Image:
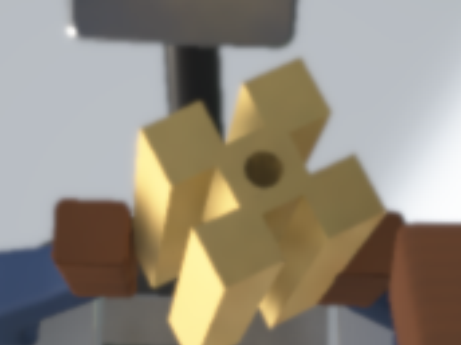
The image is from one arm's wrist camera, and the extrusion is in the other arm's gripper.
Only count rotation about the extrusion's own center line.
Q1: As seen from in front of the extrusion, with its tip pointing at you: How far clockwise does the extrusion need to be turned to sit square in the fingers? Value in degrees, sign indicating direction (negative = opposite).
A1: 29
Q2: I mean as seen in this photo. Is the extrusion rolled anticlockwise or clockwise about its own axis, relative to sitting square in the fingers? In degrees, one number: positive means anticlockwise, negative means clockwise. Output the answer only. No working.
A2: 29
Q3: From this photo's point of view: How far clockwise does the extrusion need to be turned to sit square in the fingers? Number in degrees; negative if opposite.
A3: 29
